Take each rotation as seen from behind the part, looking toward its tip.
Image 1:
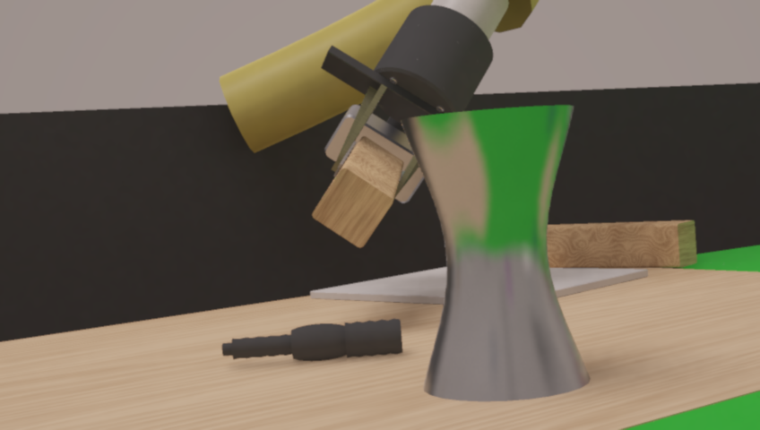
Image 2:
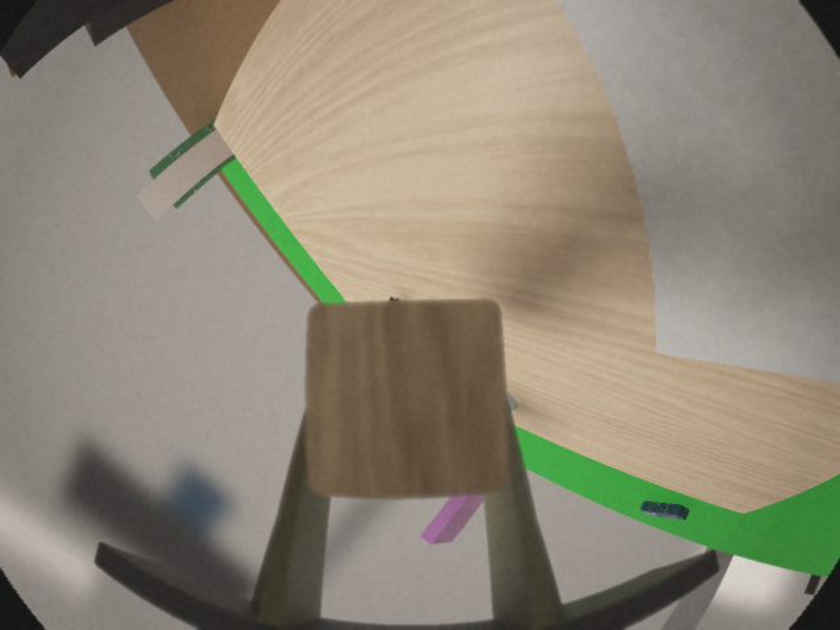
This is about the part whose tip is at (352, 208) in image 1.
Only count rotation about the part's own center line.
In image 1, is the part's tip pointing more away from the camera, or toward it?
toward
